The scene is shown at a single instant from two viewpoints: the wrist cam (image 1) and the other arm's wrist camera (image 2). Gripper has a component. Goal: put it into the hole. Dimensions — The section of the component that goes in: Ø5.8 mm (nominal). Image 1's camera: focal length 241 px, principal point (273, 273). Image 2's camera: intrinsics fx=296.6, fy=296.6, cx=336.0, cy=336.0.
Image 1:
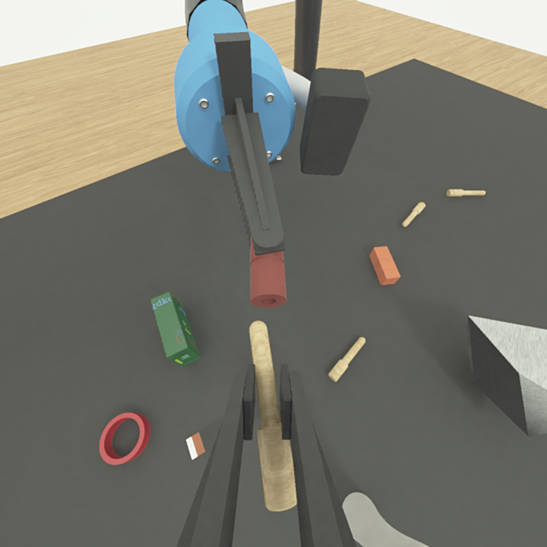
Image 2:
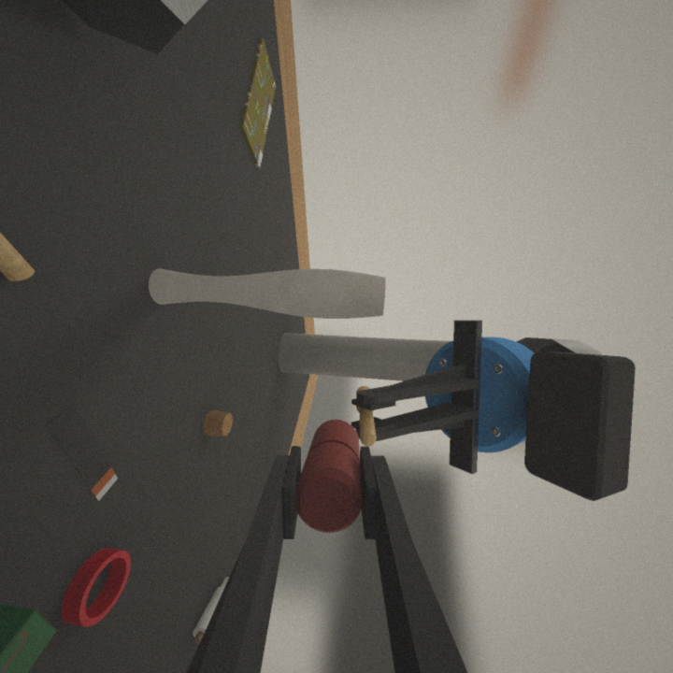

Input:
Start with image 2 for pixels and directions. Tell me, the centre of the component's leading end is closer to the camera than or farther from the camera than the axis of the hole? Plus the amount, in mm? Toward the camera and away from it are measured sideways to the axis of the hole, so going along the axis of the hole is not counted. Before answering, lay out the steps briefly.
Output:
Image 2: tip at (368, 442), hole at (335, 442)
Image 1: tip at (257, 321), hole at (268, 301)
Let g be the gap along the axis, d the offset away from image 2's camera, and s the offset to the right in image 2
s ≈ 10.7 mm
In image 2 it looks 1.6 mm out along the axis: 0.39 g - 0.91 d + 0.13 s = 1.6
In image 1 it looks 6.5 mm out along the axis: 0.93 g - 0.02 d - 0.36 s = 6.5
Solving: g = 11.2 mm, d = 4.6 mm
Answer: farther, 4.6 mm
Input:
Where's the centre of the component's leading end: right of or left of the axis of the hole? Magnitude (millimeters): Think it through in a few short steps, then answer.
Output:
Tip at (368, 442), hole at (335, 442)
Gap along the axis ≈ 11.3 mm
Pushed straight in, it lands at (370, 456)
Its miss has a component of 34.3 px right
Scale that way ≈ 3.19 px/mm
Offset = 34.3 / 3.19 = 10.8 mm
Answer: right, 10.8 mm
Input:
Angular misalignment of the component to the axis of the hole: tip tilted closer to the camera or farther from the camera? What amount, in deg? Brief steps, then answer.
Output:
Tip at (368, 442)
20 mm back along its center line: (366, 416)
If it were straight, that would be at (365, 422)
The difference has a component of 5.8 px closer to the camera
At about 2.35 px/mm, that's 5.8 / 2.35 = 2.5 mm
Its back end leans asin(2.5 / 20) = 7° that way, so its tip points farther from the camera
Answer: farther, 7°
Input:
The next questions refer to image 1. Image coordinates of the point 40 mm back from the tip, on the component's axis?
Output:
(277, 470)
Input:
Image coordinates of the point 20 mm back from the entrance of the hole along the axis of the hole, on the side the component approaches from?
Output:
(270, 353)
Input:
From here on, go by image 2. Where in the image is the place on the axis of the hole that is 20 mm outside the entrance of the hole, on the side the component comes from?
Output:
(338, 420)
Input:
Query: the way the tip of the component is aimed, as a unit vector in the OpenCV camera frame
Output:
[-0.06, 0.18, -0.98]
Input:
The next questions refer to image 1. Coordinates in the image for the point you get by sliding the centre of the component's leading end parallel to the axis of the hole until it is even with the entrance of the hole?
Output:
(256, 290)
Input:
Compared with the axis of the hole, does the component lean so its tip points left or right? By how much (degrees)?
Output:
left, 7°
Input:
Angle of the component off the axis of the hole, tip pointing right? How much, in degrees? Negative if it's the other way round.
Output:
-7
